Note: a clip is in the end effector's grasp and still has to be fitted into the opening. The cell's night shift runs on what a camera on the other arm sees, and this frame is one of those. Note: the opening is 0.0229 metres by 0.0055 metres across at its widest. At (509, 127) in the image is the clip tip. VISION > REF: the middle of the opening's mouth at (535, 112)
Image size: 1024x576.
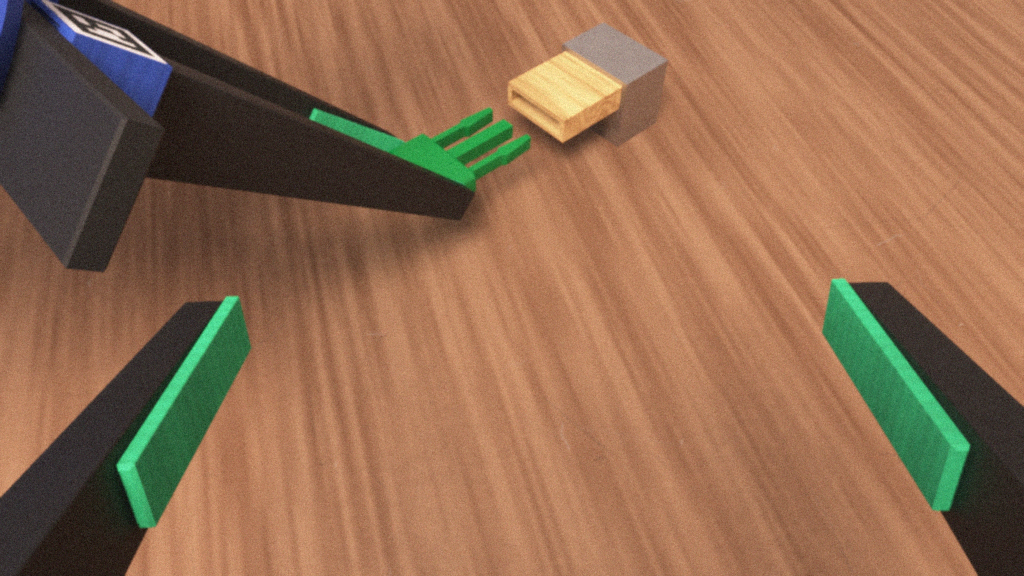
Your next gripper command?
It's lined up and straight, so guide it straight in.
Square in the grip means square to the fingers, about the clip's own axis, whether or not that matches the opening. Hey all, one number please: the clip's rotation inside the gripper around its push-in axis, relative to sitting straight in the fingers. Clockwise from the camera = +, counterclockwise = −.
4°
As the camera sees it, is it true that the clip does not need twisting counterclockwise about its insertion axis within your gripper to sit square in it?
No
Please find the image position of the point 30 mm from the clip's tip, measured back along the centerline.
(435, 169)
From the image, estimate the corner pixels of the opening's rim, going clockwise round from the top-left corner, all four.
(511, 88), (560, 122), (559, 136), (511, 102)
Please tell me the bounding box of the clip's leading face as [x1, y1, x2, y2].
[488, 106, 530, 149]
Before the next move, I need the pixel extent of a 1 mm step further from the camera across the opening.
1.7
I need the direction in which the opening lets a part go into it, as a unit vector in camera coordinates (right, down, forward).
[0.74, -0.51, 0.43]
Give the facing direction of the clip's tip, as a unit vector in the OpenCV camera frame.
[0.74, -0.51, 0.44]
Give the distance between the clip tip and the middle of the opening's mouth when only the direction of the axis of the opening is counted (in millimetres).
11.4 mm
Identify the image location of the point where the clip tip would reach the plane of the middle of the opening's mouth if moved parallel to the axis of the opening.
(535, 112)
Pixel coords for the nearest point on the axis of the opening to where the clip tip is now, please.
(509, 127)
